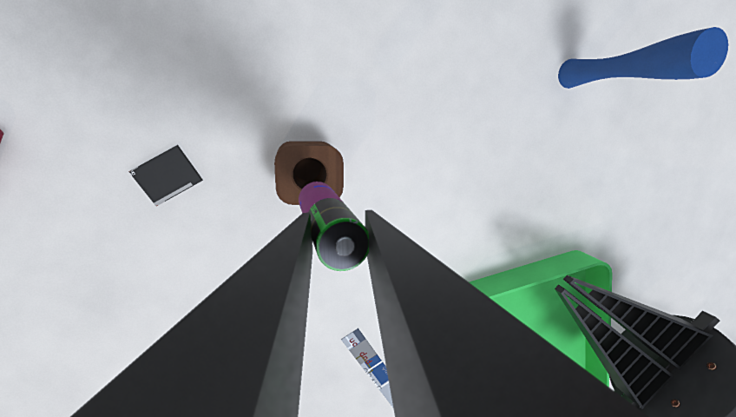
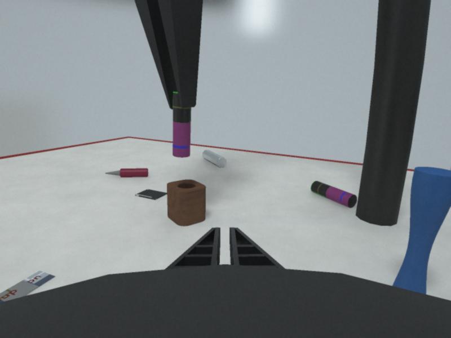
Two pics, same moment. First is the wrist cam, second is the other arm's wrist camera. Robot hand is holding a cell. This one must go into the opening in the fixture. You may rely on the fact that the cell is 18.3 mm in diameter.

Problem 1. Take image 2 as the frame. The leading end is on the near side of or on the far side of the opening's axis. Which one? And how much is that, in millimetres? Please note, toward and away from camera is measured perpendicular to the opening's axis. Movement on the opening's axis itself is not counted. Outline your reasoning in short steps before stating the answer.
Leading end at (181, 155), opening at (186, 185)
Gap along the axis ≈ 34.8 mm
Pushed straight in, it lands at (181, 186)
Its miss has a component of 1.3 px to the near side
Scale that way ≈ 0.29 px/mm
Offset = 1.3 / 0.29 = 4.5 mm
Answer: 4.5 mm to the near side

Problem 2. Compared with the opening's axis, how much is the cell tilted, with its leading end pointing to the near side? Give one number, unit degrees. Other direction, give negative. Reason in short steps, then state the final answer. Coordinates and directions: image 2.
If it were straight, the cell would be seen about 78° from end-on
It's seen about 75° from end-on
Its back end leans 78 - 75 = 3° to the near side, so its leading end points to the far side
Answer: -3
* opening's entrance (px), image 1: (310, 174)
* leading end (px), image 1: (316, 199)
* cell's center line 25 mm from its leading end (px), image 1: (324, 212)
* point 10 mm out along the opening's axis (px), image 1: (311, 177)
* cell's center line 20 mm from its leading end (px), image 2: (181, 136)
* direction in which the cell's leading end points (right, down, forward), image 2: [-0.06, 0.95, 0.31]
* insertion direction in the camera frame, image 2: [-0.03, 0.97, 0.26]
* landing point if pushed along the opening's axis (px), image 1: (312, 186)

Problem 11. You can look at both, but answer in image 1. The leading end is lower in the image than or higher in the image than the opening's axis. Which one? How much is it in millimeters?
6.8 mm lower
